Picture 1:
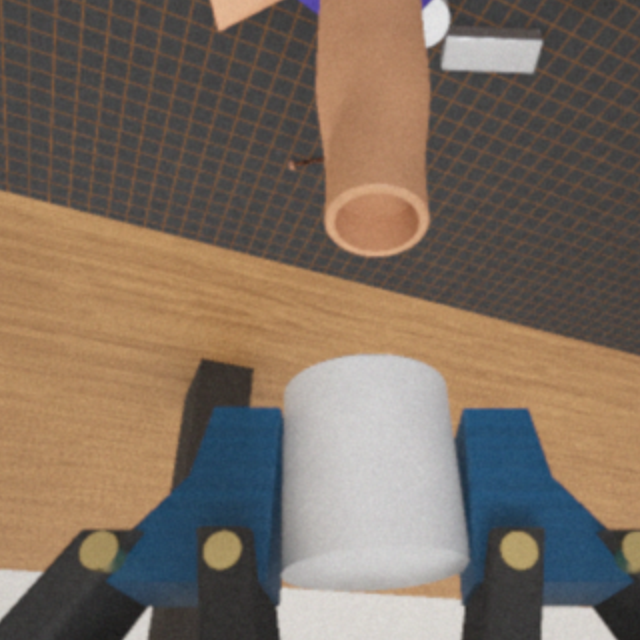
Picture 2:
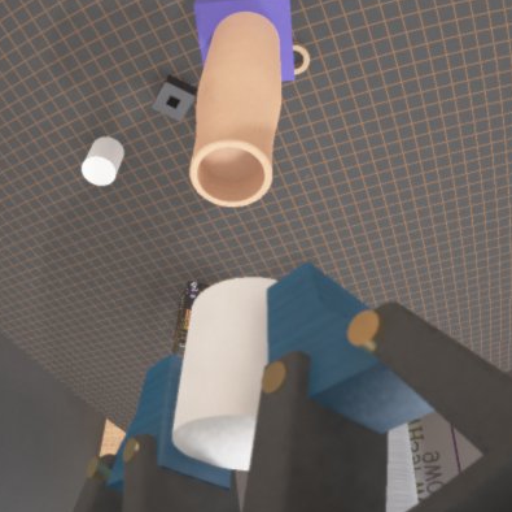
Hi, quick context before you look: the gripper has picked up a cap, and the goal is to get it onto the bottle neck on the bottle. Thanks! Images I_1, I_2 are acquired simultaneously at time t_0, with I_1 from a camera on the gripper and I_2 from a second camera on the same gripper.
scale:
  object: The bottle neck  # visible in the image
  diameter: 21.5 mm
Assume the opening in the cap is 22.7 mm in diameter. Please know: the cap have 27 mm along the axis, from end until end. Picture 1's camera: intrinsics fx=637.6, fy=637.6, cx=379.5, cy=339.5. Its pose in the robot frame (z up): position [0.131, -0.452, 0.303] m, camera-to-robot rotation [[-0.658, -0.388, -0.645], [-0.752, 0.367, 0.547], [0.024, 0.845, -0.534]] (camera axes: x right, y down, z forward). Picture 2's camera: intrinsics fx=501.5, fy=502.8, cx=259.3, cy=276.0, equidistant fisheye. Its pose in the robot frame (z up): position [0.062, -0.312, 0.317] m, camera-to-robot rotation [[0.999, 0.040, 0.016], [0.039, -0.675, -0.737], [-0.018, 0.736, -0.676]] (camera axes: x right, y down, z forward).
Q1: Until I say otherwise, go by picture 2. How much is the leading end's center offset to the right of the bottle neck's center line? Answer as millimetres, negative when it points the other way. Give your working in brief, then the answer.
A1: Leading end at (255, 318), bottle neck at (230, 175)
Gap along the axis ≈ 43.5 mm
Pushed straight on, it lands at (259, 185)
Its miss has a component of 29.5 px to the right
Scale that way ≈ 3.86 px/mm
Offset = 29.5 / 3.86 = 7.6 mm
So: 7.6
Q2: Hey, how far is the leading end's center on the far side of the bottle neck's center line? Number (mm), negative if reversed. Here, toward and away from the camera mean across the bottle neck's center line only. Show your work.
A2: Picture 2: leading end at (255, 318), bottle neck at (230, 175)
Picture 1: leading end at (365, 394), bottle neck at (377, 223)
Let g be the gap along the axis, d the offset away from picture 2's camera, and s the offset to the right in picture 2
s ≈ 7.7 mm
In picture 2 it looks 27.5 mm out along the axis: 0.59 g + 0.81 d - 0.04 s = 27.5
In picture 1 it looks 26.8 mm out along the axis: 0.74 g - 0.42 d - 0.53 s = 26.8
Solving: g = 43.3 mm, d = 2.8 mm
So: 2.8
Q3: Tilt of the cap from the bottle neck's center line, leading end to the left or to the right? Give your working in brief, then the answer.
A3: Leading end at (255, 318)
20 mm back along its center line: (249, 409)
If it were straight, that would be at (253, 407)
The difference has a component of 3.2 px to the left
At about 5.63 px/mm, that's 3.2 / 5.63 = 0.6 mm
Its tail end leans asin(0.6 / 20) = 2° that way, so its leading end points to the right
So: Right
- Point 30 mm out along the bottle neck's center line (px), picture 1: (380, 347)
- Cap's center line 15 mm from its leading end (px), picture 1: (371, 485)
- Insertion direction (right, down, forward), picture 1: [-0.02, -0.85, 0.53]
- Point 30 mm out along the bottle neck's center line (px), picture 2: (222, 258)
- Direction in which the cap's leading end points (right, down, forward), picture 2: [0.05, -0.76, 0.65]
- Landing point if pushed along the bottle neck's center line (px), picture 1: (362, 197)
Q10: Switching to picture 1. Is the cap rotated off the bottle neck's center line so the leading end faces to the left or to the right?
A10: Left
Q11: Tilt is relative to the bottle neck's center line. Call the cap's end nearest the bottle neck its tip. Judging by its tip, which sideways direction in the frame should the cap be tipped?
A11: Right
